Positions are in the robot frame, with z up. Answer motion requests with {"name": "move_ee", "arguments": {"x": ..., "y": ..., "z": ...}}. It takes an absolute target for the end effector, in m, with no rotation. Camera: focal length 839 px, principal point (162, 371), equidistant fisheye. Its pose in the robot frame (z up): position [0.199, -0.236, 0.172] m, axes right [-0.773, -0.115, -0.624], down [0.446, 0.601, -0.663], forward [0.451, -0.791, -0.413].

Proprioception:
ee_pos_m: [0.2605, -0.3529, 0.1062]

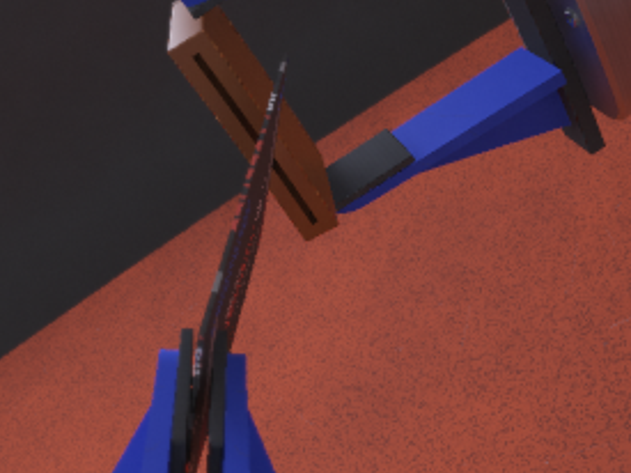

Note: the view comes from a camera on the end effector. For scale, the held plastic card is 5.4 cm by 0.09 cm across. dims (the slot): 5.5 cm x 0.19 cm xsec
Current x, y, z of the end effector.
[0.2605, -0.3529, 0.1062]
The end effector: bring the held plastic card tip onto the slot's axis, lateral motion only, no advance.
{"name": "move_ee", "arguments": {"x": 0.2629, "y": -0.3527, "z": 0.1079}}
